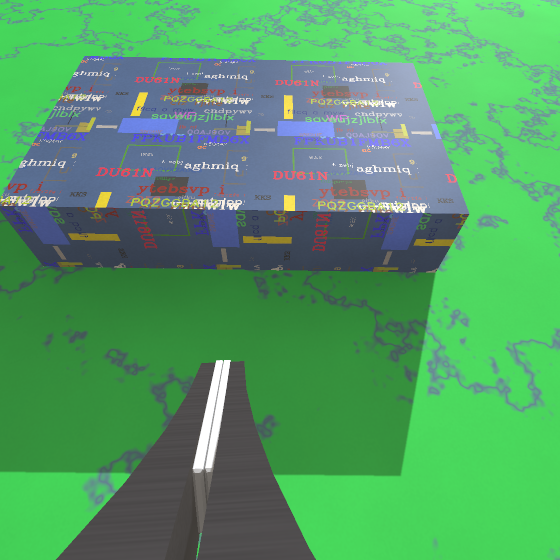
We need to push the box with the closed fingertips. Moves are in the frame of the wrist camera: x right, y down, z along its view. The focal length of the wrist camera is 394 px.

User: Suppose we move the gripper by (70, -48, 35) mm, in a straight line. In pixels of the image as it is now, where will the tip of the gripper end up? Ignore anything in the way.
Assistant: (444, 215)

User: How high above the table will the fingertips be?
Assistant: 22 mm

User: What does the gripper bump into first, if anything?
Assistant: The box
